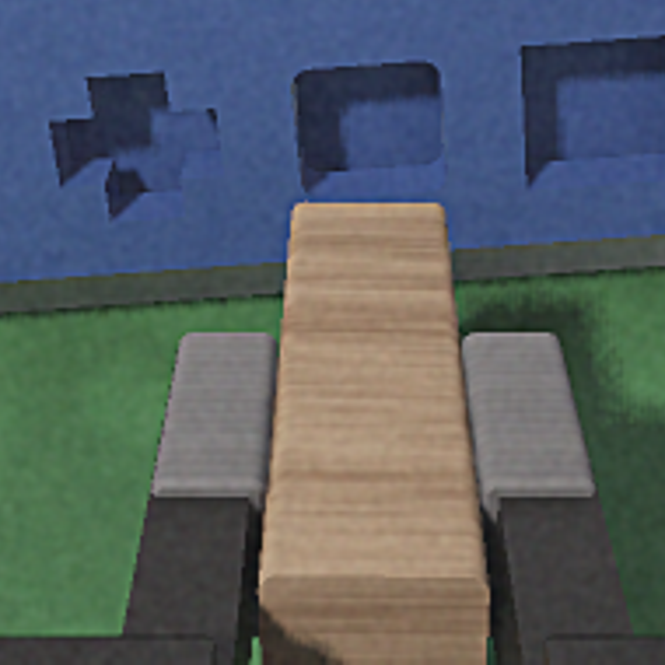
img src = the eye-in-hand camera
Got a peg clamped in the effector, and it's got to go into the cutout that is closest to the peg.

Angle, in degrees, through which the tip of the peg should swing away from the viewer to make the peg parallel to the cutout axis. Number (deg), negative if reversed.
1.0
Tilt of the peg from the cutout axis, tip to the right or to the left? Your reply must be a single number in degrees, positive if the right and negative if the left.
0.7
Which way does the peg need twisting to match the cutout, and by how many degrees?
Counterclockwise, 4.9°
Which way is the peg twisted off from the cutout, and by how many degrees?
Clockwise, 4.9°
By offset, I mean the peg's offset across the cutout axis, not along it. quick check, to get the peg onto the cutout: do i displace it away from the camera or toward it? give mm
toward the camera, 3.9 mm
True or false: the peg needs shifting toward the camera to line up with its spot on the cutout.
True
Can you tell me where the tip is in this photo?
(368, 266)
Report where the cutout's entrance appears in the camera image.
(370, 131)
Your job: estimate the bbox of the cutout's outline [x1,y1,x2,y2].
[288, 59, 448, 200]
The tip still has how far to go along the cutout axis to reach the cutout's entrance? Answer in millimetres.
22.9 mm
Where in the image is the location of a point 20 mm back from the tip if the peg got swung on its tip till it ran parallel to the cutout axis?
(372, 397)
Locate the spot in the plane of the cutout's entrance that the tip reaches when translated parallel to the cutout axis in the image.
(365, 156)
